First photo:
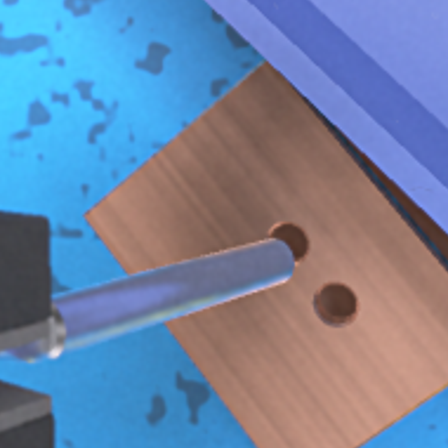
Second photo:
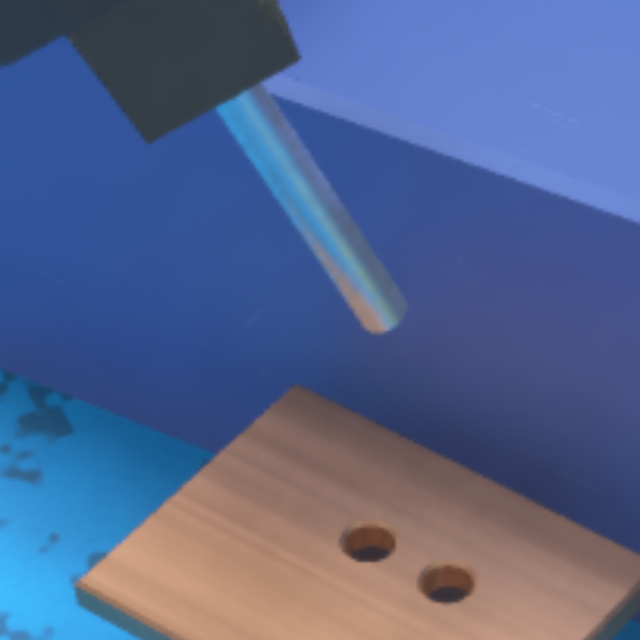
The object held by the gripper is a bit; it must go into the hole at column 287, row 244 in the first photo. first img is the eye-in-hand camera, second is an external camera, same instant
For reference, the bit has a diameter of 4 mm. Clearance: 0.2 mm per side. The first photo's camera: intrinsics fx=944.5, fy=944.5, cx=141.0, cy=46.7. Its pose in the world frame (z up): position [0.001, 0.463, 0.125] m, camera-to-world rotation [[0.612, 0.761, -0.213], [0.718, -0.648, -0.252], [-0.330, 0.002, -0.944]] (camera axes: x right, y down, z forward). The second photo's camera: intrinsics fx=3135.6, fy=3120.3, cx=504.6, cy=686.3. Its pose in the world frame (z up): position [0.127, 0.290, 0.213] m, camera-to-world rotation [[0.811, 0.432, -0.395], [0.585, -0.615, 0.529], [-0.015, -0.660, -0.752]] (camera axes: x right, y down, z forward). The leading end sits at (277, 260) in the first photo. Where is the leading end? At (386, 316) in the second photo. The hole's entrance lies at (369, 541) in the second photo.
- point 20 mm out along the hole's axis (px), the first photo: (248, 286)
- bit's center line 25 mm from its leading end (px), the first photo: (77, 319)
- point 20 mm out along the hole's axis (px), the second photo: (357, 370)
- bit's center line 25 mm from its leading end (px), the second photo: (248, 109)
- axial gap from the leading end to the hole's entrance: 22 mm
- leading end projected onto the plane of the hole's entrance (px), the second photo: (397, 508)
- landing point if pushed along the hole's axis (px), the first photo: (316, 217)

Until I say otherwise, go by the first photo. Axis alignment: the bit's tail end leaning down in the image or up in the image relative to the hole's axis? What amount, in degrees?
up, 0.2°

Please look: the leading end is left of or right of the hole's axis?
right

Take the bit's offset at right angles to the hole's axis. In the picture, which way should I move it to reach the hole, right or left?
left

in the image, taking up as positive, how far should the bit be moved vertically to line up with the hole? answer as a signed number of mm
-3 mm

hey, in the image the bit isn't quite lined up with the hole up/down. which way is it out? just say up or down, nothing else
up
